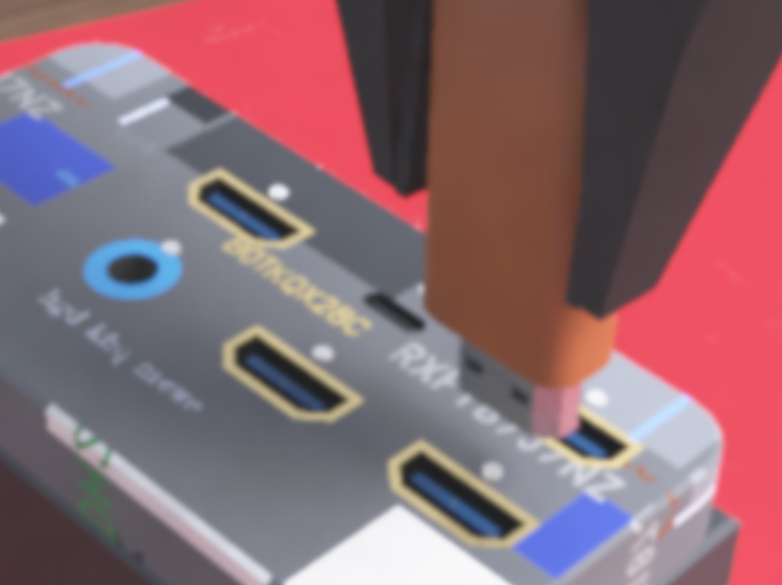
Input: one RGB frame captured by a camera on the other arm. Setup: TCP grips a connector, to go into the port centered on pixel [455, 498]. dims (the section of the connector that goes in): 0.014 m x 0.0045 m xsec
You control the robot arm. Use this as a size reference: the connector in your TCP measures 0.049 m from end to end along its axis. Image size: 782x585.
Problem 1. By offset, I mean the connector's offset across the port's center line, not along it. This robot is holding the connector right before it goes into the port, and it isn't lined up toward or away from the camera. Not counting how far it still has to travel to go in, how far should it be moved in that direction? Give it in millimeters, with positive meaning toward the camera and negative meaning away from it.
+6 mm

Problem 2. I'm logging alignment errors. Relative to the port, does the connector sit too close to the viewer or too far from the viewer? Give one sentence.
It sits too far from the viewer.

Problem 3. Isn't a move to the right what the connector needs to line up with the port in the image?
No

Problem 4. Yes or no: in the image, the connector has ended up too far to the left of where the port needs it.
No

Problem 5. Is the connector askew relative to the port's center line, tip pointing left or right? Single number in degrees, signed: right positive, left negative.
1

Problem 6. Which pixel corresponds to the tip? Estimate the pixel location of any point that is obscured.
(510, 404)

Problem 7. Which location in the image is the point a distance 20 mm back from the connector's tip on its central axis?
(522, 239)

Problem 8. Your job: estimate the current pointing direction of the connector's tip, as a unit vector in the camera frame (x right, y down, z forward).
[-0.08, 0.79, 0.60]

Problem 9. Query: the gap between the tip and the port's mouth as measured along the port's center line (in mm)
8

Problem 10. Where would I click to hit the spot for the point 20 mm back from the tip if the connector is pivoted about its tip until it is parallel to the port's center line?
(524, 244)

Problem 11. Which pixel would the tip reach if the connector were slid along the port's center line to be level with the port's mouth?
(505, 463)
